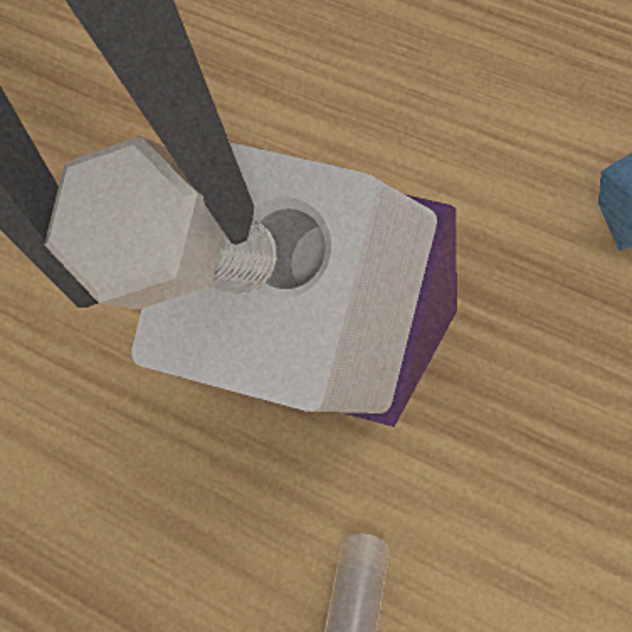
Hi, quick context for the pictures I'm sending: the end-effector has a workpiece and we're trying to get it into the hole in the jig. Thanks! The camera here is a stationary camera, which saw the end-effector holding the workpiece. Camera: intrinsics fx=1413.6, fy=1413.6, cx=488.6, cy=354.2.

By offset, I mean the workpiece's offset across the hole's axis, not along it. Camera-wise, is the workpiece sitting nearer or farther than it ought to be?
farther
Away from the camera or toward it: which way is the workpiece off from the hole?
away
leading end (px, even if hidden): (241, 256)
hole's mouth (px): (283, 247)
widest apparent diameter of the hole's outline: 81 px
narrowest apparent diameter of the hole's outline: 76 px
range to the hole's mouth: 28.9 cm
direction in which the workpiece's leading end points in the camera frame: [0.22, 0.05, 0.97]
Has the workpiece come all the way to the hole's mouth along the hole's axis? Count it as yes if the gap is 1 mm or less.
yes
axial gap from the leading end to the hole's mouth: 0.1 mm
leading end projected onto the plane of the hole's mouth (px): (242, 256)
